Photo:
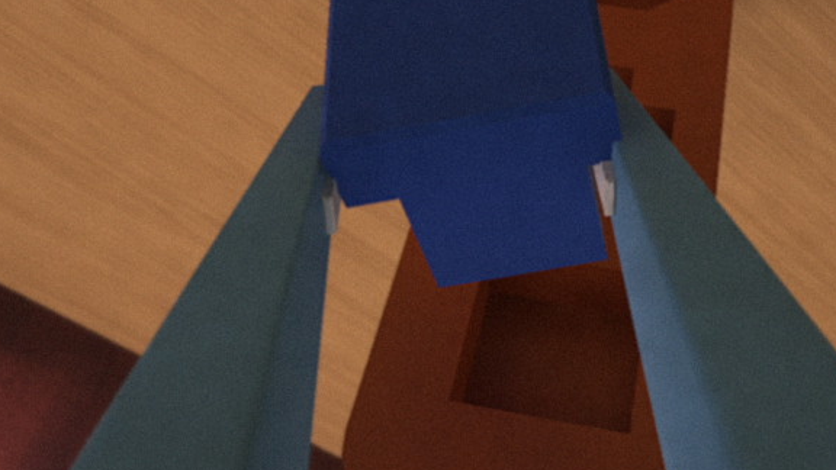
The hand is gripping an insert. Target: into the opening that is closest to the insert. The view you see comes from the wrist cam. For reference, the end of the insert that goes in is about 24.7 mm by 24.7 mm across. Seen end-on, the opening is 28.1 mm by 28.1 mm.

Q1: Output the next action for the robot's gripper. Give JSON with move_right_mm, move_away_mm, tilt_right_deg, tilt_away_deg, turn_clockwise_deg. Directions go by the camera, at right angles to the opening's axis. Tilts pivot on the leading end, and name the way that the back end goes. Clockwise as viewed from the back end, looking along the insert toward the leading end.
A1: {"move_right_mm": 6.4, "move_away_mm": -9.8, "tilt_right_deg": 10, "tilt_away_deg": -1, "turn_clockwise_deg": 16}
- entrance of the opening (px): [554, 335]
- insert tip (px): [516, 204]
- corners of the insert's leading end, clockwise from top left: [434, 156], [586, 129], [607, 259], [438, 287]
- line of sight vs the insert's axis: 37 degrees
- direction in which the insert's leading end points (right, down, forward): [0.17, 0.67, 0.73]
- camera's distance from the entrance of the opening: 17.5 cm
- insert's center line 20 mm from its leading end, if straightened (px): [515, 120]
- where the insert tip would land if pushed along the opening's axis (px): [516, 281]
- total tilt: 10 degrees
